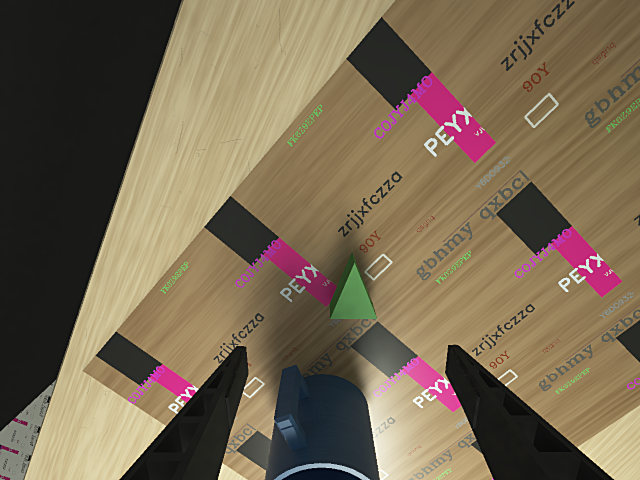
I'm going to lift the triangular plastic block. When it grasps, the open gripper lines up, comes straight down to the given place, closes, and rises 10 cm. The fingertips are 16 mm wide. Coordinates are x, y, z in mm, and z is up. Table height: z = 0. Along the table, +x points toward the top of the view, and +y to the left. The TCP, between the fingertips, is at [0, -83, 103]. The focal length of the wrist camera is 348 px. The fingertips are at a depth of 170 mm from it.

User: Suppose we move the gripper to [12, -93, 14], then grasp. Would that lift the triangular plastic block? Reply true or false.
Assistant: true
